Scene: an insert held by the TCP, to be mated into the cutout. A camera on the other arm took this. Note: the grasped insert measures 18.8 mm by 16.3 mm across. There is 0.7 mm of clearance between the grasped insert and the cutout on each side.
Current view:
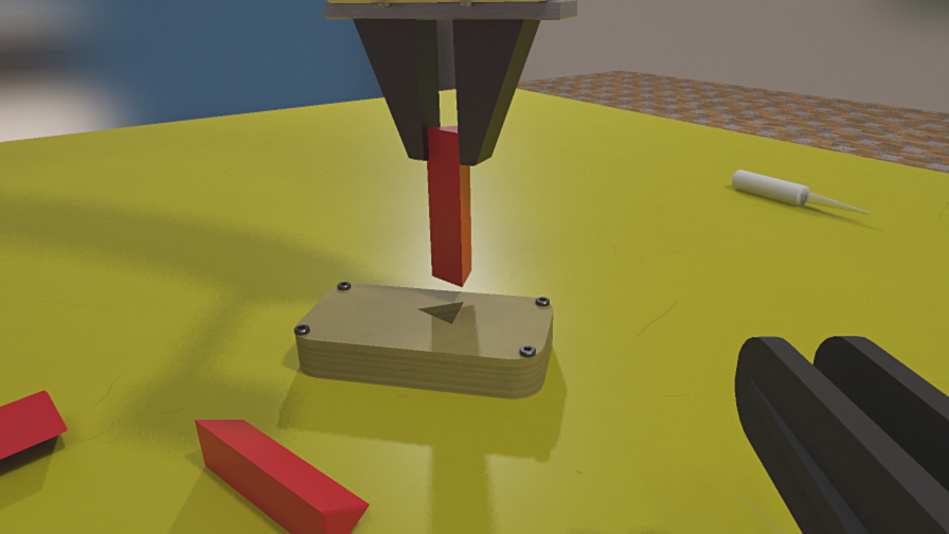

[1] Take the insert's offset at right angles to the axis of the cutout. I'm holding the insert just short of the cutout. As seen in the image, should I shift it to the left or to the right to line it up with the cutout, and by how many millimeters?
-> To the left, 5.4 mm
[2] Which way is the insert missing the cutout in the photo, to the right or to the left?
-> It's missing it to the right.
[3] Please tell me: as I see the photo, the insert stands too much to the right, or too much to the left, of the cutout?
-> Too much to the right
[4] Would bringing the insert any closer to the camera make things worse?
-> No
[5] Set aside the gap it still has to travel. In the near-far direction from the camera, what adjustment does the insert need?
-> Move it nearer the camera.
